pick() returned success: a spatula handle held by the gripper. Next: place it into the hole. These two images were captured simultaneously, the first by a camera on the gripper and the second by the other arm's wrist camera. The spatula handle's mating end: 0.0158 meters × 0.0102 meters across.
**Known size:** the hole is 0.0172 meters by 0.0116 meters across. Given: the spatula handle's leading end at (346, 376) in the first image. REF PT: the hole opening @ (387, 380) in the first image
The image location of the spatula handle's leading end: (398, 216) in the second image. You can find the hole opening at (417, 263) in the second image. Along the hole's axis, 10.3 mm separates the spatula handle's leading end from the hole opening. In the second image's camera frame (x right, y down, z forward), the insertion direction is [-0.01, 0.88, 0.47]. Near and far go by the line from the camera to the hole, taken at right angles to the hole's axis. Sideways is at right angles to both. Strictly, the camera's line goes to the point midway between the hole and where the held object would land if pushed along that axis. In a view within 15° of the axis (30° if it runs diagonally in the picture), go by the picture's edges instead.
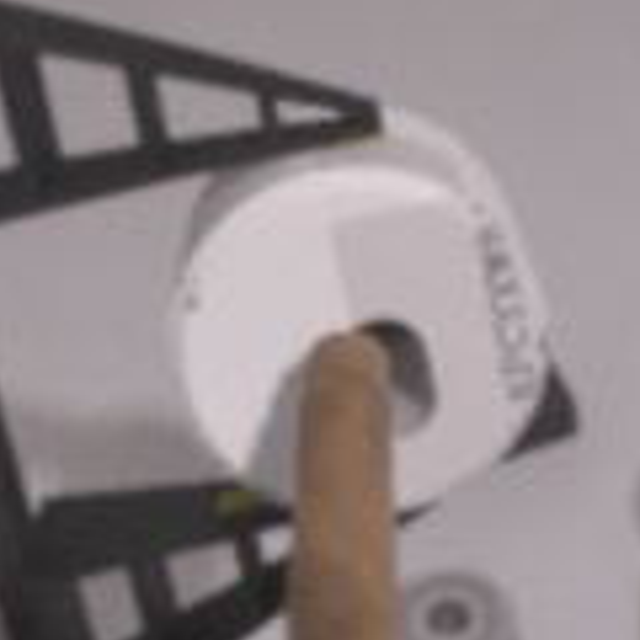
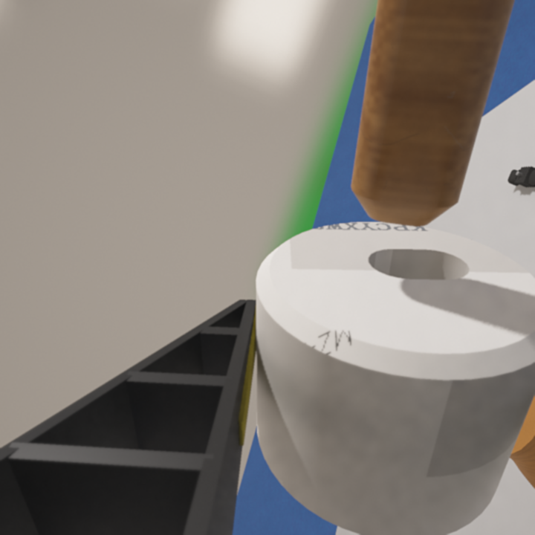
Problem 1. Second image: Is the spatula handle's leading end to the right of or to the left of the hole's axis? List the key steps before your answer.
Leading end at (398, 216), hole at (417, 263)
Gap along the axis ≈ 10.3 mm
Pushed straight in, it lands at (389, 274)
Its miss has a component of 26.1 px to the left
Scale that way ≈ 6.12 px/mm
Offset = 26.1 / 6.12 = 4.3 mm
=> Left
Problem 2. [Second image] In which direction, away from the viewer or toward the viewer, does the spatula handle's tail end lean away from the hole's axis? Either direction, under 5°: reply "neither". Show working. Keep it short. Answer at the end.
If it were straight, the spatula handle would be seen about 70° from end-on
It's seen about 68° from end-on
Its tail end leans 70 - 68 = 2° toward the viewer, so its leading end points away from the viewer
=> neither
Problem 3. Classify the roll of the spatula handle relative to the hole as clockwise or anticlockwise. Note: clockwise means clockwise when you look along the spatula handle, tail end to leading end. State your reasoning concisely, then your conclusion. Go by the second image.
Across its leading end, its midline runs from (367, 212) to (429, 220)
Matched to the hole, that would run from (368, 215) to (428, 218)
So it's rolled about 13° clockwise
=> Clockwise
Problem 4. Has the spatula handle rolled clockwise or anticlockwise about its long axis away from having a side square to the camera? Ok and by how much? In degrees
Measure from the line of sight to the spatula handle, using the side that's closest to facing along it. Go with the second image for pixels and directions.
Anticlockwise, 5°
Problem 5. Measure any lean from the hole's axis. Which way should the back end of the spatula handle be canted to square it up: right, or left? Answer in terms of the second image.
It should be canted left.
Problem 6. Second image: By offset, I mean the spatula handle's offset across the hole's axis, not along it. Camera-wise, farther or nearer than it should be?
Nearer
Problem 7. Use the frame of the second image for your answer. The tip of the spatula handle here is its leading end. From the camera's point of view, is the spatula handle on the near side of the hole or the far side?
The near side.
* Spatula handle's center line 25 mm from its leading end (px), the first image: (344, 476)
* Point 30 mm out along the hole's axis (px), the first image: (400, 487)
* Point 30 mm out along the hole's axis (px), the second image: (453, 76)
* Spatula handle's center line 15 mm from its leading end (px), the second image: (419, 116)
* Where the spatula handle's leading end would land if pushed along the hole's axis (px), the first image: (344, 345)
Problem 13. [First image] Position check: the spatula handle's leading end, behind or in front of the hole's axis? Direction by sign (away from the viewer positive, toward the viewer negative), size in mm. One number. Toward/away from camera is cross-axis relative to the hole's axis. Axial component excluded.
-5.4
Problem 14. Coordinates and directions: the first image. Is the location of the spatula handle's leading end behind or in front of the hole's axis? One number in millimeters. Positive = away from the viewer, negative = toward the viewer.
-5.4
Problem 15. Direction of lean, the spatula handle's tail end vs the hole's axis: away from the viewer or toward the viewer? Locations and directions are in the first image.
Away
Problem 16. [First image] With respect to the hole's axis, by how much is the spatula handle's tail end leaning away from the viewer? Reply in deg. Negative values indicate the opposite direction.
2
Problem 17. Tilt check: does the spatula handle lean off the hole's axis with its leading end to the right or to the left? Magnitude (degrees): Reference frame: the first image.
Right, 2°
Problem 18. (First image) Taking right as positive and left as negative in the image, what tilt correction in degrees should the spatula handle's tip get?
-2°
